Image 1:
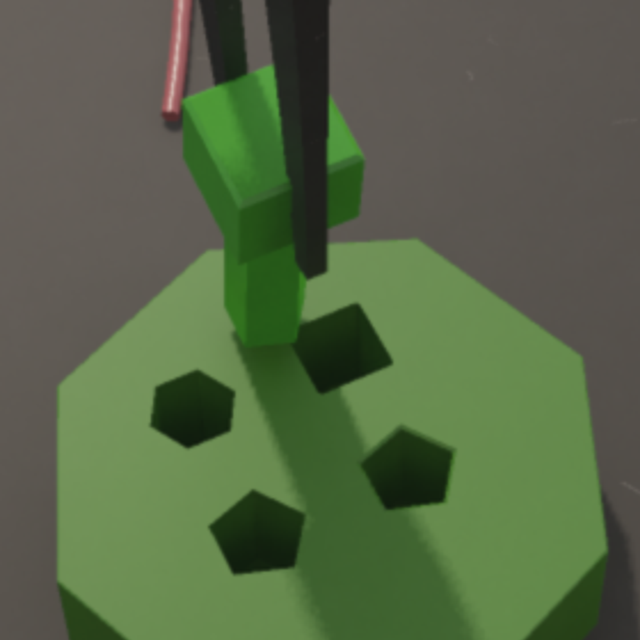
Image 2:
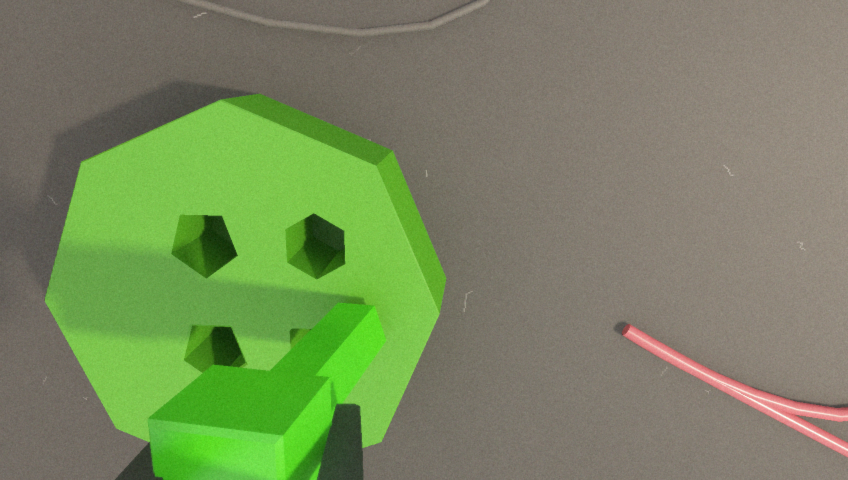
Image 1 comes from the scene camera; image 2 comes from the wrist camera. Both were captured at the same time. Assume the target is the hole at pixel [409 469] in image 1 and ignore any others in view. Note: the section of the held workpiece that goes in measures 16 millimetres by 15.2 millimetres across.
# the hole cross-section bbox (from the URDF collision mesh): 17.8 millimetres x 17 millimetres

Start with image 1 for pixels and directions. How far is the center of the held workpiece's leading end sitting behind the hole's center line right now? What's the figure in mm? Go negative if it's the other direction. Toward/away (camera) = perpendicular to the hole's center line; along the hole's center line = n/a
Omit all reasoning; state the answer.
+33.4

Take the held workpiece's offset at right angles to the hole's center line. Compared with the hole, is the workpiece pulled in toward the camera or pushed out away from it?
Pushed out

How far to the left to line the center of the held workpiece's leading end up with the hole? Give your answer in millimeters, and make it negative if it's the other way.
-26.6

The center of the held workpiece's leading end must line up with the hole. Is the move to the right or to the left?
right

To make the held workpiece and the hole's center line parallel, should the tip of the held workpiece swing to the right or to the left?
right

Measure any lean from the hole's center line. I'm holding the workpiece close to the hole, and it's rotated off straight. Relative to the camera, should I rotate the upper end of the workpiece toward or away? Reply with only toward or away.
away

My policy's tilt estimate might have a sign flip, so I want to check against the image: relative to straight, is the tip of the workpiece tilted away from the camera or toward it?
The tip is tilted away from the camera.

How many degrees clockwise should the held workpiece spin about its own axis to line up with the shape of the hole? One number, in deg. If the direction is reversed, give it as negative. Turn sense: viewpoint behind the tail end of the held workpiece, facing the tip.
0

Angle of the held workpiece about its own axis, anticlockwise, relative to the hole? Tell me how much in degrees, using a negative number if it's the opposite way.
0

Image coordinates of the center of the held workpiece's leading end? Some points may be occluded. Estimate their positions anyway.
(266,315)

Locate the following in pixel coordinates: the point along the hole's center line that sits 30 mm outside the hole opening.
(410,386)

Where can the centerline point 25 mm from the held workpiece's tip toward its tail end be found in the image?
(268,256)

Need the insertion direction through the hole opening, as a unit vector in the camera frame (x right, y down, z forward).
[0.02, 0.58, 0.82]

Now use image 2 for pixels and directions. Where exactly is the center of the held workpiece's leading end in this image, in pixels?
(357,327)

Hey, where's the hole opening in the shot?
(212,352)

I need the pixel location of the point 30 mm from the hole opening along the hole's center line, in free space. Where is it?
(162,406)

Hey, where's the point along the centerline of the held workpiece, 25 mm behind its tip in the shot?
(323,368)

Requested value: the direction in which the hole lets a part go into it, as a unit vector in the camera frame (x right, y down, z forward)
[0.09, -0.26, 0.96]

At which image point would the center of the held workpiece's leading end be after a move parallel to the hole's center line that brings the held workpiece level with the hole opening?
(360,323)

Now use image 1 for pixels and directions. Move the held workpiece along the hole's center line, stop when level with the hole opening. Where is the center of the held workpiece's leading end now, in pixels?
(266,323)

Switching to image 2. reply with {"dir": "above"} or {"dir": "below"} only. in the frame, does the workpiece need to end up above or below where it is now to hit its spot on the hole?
{"dir": "below"}

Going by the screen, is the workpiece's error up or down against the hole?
The error is up on the screen.
